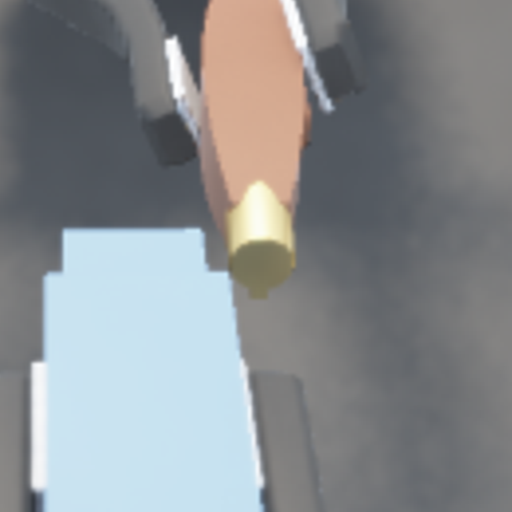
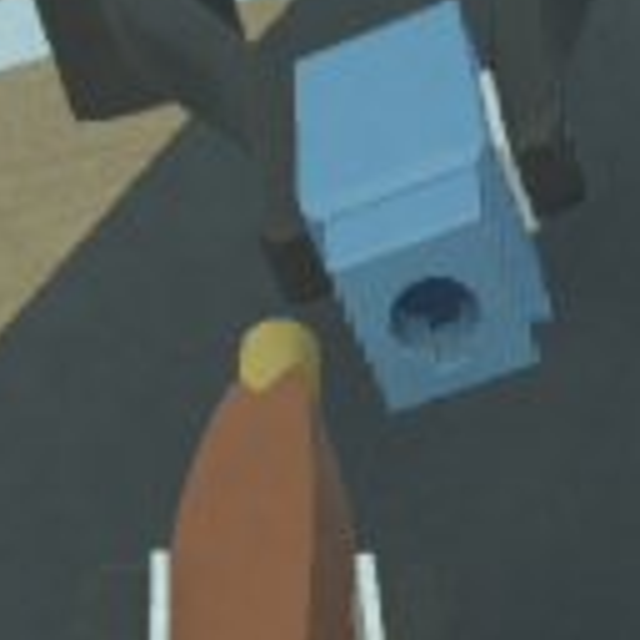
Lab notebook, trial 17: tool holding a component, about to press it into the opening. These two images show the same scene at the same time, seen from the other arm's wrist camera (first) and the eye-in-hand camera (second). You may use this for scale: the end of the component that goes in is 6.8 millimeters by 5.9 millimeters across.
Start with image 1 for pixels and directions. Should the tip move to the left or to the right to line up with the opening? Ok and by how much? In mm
Left, 11.8 mm
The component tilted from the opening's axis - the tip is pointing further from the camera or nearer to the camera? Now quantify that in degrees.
Nearer, 4°
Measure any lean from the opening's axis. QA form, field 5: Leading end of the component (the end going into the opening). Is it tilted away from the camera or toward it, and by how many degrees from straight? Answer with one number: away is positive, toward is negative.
-4°
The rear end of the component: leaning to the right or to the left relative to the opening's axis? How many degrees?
Right, 3°
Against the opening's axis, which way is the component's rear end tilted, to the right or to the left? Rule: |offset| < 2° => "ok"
Right
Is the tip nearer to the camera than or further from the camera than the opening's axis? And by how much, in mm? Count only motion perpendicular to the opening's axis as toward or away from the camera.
Nearer, 0.6 mm
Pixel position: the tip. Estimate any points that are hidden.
[261, 264]
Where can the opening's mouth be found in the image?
[129, 290]
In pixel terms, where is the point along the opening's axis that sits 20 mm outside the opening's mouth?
[121, 165]
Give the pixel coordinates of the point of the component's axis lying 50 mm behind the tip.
[243, 16]
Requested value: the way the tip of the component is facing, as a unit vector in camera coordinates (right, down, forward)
[-0.10, 0.62, -0.78]
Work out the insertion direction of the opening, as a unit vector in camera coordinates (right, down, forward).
[-0.04, 0.66, -0.75]
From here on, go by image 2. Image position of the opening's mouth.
[435, 318]
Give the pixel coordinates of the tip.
[280, 350]
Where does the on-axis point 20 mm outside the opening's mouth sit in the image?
[455, 464]
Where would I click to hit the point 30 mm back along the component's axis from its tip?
[265, 613]
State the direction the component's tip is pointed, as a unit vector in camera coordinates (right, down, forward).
[0.10, -0.64, 0.76]
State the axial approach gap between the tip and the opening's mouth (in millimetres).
0.6 mm
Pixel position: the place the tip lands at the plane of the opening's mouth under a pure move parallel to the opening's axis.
[280, 346]
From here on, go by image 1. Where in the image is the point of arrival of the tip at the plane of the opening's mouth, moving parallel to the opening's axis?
[262, 268]
